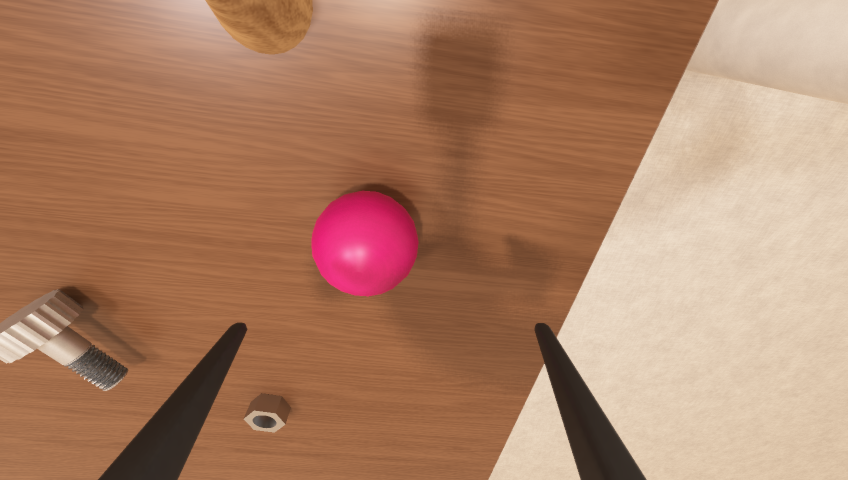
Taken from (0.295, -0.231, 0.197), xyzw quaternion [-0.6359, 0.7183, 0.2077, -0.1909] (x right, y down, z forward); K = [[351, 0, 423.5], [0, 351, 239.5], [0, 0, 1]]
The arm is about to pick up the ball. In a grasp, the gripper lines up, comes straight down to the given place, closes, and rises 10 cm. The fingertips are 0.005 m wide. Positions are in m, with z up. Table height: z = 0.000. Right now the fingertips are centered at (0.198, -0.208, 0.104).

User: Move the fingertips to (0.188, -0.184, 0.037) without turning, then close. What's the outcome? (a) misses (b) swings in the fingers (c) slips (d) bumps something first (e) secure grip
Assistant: e

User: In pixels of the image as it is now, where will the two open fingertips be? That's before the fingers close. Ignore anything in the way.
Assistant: (260, 252) and (456, 253)

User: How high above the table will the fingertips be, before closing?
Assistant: 0.037 m
